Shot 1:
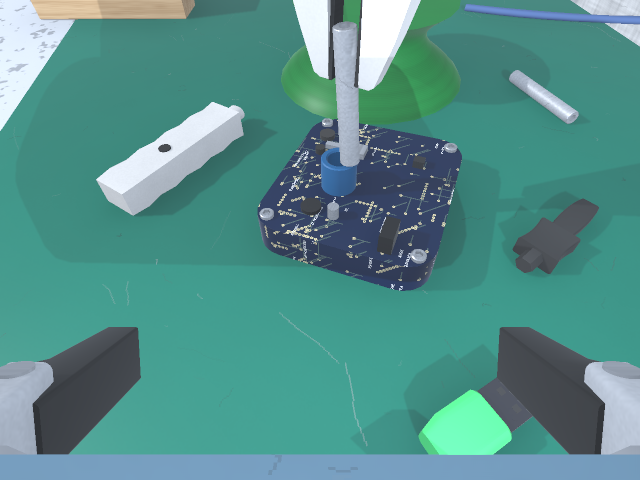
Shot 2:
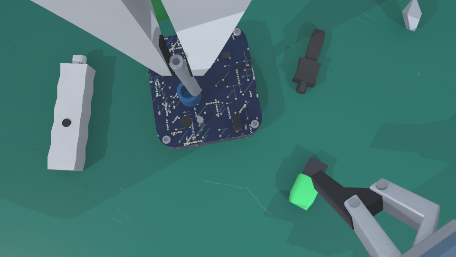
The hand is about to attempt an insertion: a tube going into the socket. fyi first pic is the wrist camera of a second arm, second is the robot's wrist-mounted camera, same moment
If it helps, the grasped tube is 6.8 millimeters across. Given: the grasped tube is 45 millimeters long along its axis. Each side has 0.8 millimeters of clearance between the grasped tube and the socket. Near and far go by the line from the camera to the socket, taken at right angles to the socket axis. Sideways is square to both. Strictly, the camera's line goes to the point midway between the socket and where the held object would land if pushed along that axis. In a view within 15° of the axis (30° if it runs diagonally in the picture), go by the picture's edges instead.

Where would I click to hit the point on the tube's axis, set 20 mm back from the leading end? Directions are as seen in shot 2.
(187, 79)

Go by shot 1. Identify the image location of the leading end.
(349, 160)

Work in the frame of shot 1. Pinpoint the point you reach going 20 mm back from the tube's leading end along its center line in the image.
(347, 109)

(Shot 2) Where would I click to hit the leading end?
(195, 90)

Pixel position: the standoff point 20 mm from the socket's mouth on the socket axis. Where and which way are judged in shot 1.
(340, 108)

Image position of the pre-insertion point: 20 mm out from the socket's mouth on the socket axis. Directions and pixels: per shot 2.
(182, 79)

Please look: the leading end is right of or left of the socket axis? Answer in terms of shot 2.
right

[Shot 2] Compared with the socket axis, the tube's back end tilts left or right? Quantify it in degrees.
4 degrees left

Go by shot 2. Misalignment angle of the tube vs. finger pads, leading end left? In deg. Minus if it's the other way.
-5

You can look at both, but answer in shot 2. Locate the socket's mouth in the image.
(187, 90)

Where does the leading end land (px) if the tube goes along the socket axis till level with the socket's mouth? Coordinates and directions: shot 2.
(195, 90)

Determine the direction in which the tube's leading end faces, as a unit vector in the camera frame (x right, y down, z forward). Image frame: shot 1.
[0.09, 0.69, 0.72]

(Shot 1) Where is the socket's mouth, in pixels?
(339, 158)

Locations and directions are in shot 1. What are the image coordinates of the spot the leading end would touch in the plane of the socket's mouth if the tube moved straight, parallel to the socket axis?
(349, 161)

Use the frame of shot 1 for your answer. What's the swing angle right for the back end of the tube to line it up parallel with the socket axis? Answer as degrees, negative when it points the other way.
4

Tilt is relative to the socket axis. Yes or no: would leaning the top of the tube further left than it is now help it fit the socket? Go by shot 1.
no

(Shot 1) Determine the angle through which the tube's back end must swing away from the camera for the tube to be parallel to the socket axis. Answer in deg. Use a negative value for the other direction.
-2

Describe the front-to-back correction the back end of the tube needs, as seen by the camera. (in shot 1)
Leaning toward the camera
